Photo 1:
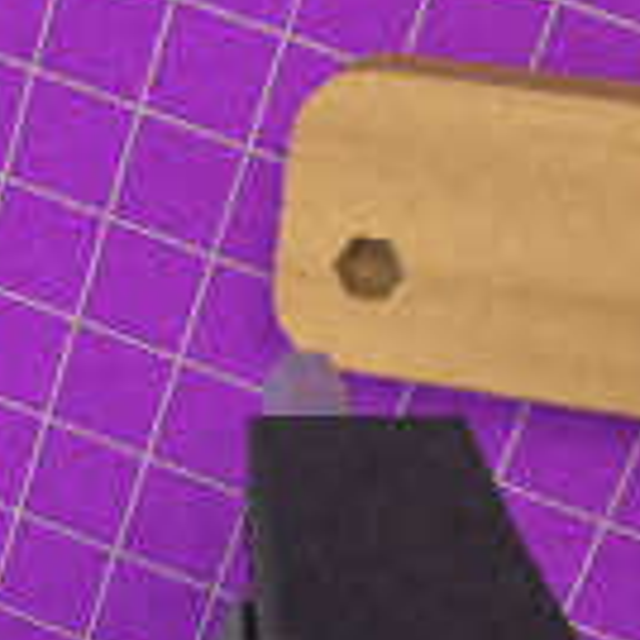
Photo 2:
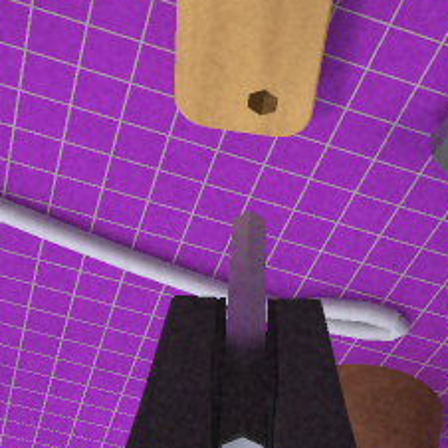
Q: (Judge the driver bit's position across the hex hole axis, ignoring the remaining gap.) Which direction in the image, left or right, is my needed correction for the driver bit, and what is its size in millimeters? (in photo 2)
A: Left, 1.1 mm

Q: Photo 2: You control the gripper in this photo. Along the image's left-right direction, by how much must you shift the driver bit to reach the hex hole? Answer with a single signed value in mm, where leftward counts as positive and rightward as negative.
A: +1.1 mm

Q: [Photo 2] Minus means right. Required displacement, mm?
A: 1.1 mm

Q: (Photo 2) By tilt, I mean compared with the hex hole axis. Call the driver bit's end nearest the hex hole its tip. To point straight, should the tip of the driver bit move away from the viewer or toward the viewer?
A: toward

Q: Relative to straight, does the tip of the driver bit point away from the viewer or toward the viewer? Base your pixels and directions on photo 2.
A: away

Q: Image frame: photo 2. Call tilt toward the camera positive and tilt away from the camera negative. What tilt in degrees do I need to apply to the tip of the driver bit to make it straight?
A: +15°

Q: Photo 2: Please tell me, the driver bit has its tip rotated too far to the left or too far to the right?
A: Too far to the left.
